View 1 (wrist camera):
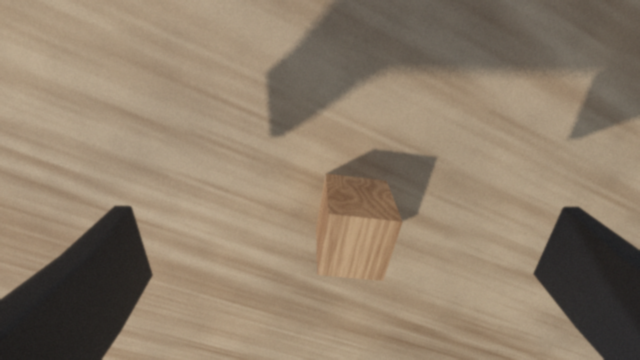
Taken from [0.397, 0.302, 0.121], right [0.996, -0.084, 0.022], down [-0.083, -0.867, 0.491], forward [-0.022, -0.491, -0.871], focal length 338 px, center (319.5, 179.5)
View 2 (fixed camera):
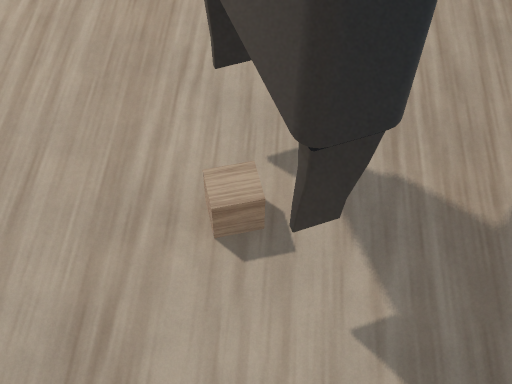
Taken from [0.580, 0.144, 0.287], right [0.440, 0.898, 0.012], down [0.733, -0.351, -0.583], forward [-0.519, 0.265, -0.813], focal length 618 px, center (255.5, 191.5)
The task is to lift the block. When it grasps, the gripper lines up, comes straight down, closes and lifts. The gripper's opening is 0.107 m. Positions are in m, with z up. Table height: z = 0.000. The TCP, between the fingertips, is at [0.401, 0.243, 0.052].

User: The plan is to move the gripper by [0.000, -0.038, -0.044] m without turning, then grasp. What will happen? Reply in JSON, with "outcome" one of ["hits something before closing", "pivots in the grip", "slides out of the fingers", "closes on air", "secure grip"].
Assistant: {"outcome": "secure grip"}

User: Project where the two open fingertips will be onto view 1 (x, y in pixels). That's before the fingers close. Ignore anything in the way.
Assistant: [218, 245] and [464, 244]

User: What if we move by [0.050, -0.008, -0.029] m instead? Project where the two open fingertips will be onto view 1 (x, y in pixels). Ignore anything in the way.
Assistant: [331, 193] and [635, 194]

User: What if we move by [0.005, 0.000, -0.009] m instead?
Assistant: [173, 220] and [543, 220]

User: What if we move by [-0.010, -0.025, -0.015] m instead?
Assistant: [158, 274] and [472, 273]

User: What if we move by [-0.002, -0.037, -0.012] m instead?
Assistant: [188, 303] and [493, 301]

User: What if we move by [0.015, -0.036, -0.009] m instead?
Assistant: [236, 304] and [550, 302]

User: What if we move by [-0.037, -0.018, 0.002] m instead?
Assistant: [32, 308] and [406, 305]

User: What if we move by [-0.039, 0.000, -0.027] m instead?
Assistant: [63, 199] and [384, 200]

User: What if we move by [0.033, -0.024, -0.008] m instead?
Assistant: [283, 277] and [616, 275]
